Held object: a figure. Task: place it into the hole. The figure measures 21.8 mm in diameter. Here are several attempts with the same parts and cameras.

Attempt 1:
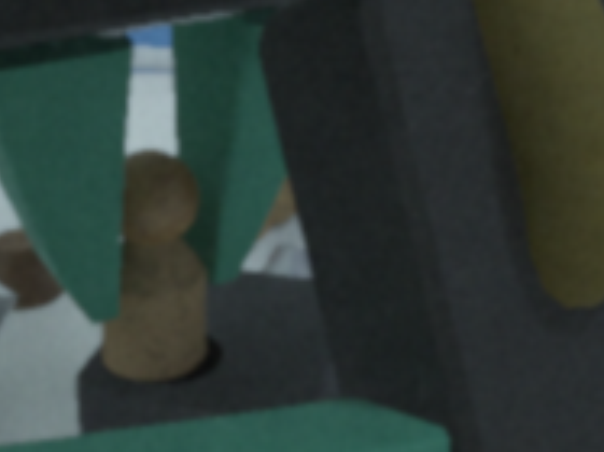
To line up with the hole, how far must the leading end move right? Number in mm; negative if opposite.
+3.7
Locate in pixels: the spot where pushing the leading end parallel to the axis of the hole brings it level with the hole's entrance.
(154, 357)
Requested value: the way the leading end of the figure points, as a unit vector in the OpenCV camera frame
[-0.05, 0.93, 0.37]

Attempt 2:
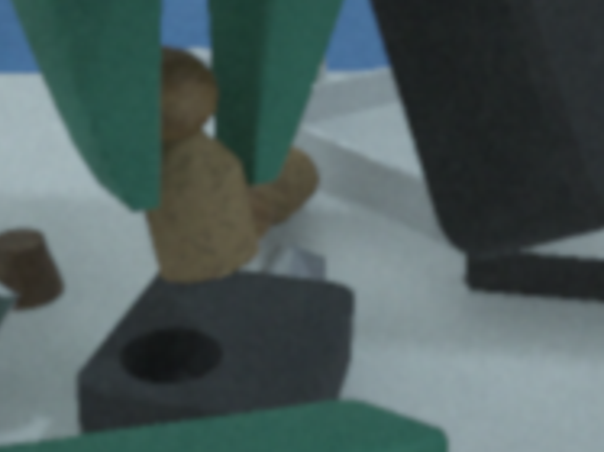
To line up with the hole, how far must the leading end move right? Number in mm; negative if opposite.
-8.5
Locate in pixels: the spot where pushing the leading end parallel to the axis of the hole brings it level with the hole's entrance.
(210, 349)
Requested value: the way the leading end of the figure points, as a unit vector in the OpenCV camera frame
[0.19, 0.95, 0.27]
